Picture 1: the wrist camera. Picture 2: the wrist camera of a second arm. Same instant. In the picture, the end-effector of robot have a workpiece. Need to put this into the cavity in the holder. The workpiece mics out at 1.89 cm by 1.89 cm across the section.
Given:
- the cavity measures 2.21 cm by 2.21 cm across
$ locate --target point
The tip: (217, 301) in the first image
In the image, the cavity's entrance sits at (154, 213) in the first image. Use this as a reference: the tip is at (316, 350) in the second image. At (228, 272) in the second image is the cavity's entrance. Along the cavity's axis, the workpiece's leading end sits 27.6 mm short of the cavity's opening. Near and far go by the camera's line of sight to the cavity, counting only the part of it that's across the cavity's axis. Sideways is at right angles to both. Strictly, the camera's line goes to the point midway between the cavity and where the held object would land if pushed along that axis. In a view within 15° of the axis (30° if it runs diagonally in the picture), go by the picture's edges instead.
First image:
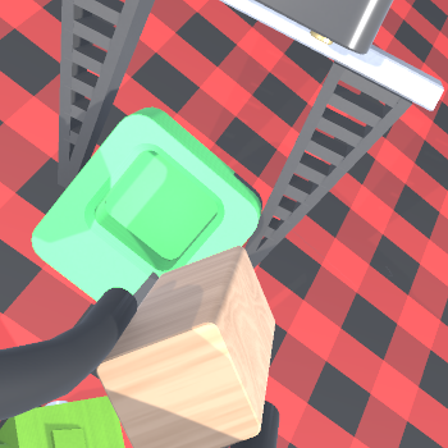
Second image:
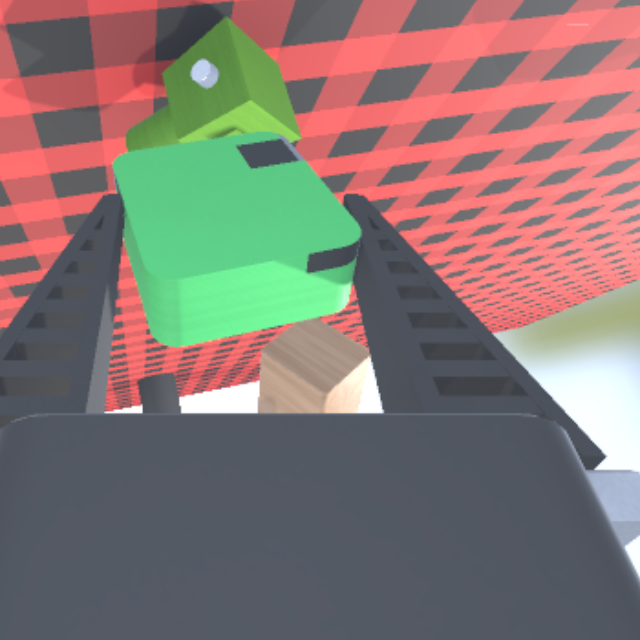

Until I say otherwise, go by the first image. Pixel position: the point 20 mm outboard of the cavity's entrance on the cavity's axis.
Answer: (136, 234)
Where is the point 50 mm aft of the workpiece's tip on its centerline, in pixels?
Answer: (183, 388)
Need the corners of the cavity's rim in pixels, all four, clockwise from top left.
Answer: (145, 145), (222, 209), (163, 278), (86, 217)
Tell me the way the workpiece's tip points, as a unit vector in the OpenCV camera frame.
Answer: [-0.05, -0.28, 0.96]
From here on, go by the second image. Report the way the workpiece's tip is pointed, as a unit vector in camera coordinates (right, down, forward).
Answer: [-0.02, -0.82, -0.57]
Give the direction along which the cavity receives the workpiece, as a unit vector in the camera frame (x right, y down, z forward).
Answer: [-0.02, -0.79, -0.62]
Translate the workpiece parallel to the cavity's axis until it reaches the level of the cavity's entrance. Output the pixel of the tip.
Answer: (330, 260)
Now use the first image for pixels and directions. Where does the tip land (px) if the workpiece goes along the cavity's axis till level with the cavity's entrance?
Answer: (231, 265)
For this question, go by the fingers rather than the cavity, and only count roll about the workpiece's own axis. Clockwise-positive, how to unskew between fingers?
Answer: -28°
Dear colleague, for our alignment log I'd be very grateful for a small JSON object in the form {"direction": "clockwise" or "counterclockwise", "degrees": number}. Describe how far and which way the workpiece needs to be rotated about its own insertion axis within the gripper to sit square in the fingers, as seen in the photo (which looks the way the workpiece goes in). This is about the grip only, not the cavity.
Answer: {"direction": "counterclockwise", "degrees": 28}
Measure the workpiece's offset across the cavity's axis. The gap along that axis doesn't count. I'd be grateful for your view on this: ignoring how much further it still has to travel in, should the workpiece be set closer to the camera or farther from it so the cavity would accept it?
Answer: closer
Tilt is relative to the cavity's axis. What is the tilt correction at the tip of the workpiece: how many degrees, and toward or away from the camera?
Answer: 3° toward the camera
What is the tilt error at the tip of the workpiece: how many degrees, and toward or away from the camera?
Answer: 3° away from the camera
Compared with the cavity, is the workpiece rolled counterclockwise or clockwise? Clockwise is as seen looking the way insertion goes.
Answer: Clockwise
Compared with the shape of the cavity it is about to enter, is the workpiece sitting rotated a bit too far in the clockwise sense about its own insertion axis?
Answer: Yes
